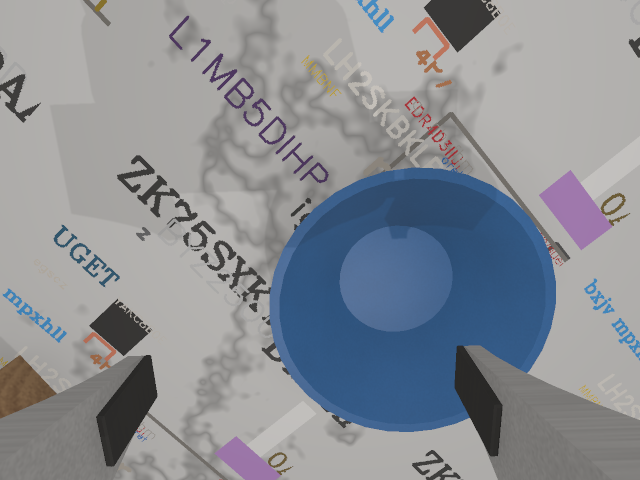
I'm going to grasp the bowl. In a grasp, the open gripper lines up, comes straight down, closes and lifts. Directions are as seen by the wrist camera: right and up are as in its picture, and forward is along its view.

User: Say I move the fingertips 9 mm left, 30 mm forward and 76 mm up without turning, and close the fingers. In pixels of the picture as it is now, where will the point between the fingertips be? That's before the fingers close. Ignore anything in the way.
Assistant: [280, 121]

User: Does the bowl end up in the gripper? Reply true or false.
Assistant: false

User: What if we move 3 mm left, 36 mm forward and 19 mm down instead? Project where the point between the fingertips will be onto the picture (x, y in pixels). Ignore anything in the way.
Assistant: [299, 391]

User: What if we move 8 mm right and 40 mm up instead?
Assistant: [332, 221]

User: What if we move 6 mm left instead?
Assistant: [281, 371]

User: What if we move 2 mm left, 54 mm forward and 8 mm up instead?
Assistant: [304, 307]
